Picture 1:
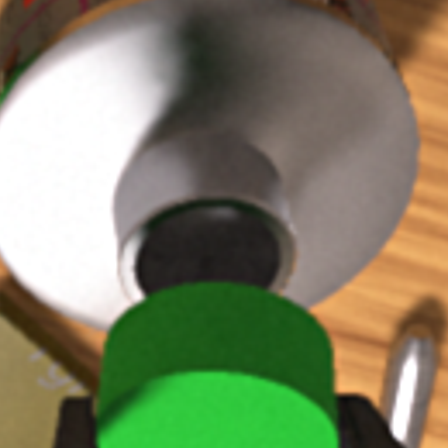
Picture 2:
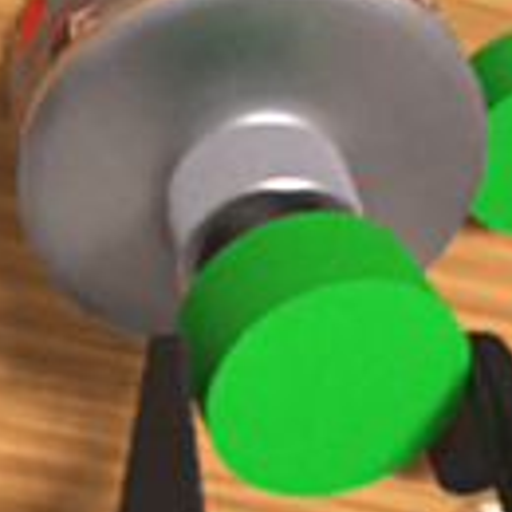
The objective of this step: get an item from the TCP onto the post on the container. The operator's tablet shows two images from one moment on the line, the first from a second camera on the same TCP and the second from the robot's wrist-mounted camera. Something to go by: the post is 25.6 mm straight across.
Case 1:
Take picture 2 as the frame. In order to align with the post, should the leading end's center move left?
Yes
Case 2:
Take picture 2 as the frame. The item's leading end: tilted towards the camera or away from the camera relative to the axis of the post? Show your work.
If it were straight, the item would be seen about 44° from end-on
It's seen about 40° from end-on
Its back end leans 44 - 40 = 4° towards the camera, so its leading end points away from the camera
=> Away
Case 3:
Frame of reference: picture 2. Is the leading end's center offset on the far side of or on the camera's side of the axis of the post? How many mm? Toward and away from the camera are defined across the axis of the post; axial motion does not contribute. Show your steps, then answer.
Picture 2: leading end at [297, 319], post at [274, 261]
Picture 1: leading end at [216, 357], post at [206, 265]
Let g be the gap along the axis, d the offset away from picture 2's camera, and s the offset to the right in picture 2
s ≈ 0.8 mm
In picture 2 it looks 7.5 mm out along the axis: 0.66 g + 0.75 d = 7.5
In picture 1 it looks 12.6 mm out along the axis: 0.66 g - 0.75 d + 0.05 s = 12.6
Solving: g = 15.2 mm, d = -3.4 mm
=> 3.4 mm to the camera's side
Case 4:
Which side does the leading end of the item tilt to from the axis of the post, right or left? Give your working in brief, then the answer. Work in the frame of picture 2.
Leading end at [297, 319]
10 mm back along its center line: [325, 369]
If it were straight, that would be at [314, 377]
The difference has a component of 12.6 px right
At about 8.75 px/mm, that's 12.6 / 8.75 = 1.4 mm
Its back end leans asin(1.4 / 10) = 8° that way, so its leading end points left
=> Left
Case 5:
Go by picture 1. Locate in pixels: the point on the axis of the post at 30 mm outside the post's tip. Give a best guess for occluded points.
[230, 422]
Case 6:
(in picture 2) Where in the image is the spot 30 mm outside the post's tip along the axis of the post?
[321, 426]
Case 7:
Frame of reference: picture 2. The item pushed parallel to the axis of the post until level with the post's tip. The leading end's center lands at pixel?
[275, 241]
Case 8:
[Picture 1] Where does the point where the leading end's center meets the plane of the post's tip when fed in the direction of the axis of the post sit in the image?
[205, 283]
